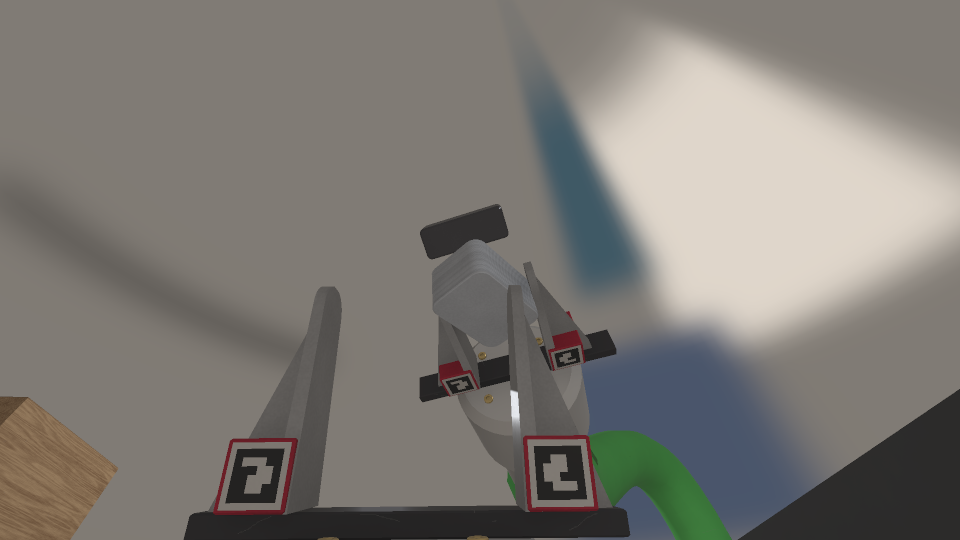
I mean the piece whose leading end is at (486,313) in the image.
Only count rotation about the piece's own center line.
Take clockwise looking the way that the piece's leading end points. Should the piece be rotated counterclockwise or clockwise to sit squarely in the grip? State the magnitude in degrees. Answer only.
counterclockwise, 26.6°

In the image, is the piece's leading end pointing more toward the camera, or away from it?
toward
